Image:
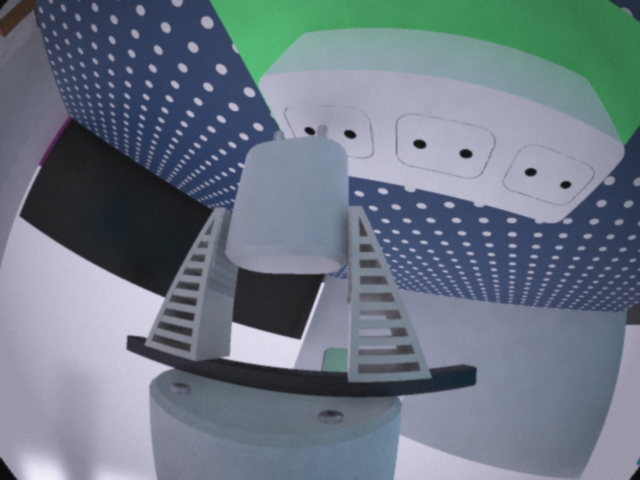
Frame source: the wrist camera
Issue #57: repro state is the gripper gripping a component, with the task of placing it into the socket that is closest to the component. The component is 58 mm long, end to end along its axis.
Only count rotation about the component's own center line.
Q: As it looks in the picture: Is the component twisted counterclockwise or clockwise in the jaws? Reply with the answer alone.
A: Counterclockwise
